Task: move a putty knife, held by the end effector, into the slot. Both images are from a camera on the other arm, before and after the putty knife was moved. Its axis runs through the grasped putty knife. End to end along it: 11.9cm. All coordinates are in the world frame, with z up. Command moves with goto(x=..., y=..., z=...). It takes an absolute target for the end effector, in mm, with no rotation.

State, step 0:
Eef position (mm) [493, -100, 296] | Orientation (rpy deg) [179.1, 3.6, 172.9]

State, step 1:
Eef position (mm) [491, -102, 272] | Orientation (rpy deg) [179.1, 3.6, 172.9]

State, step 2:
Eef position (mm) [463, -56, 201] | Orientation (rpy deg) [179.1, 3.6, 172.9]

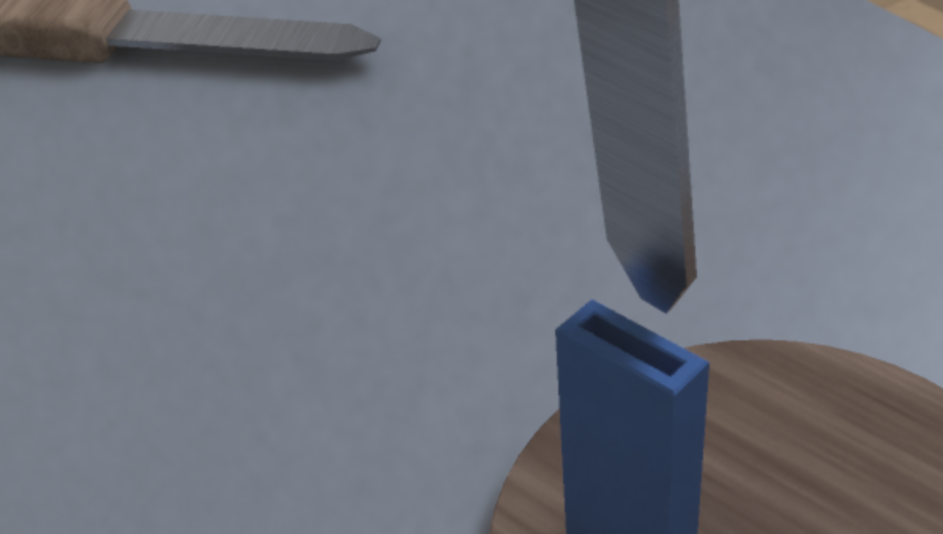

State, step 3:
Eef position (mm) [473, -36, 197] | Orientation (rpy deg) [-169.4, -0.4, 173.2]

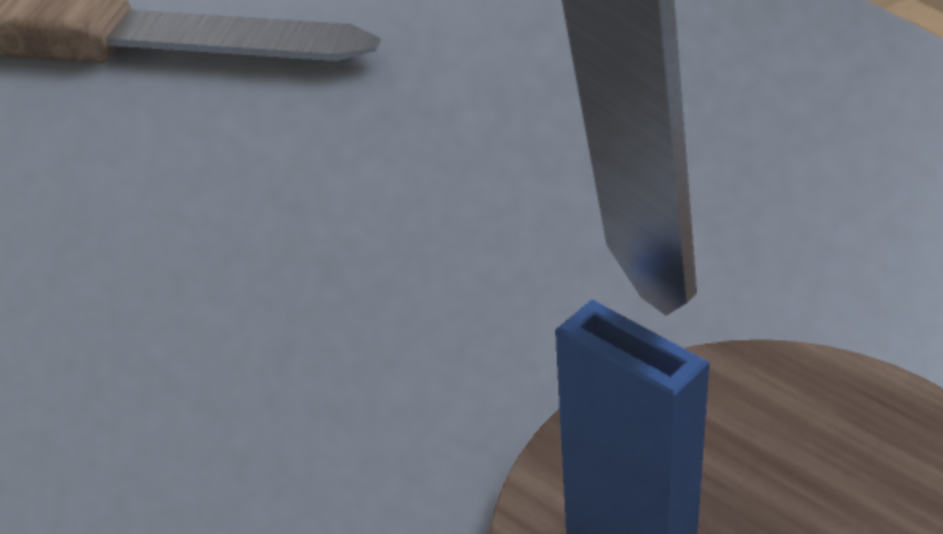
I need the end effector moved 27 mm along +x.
goto(x=500, y=-36, z=197)
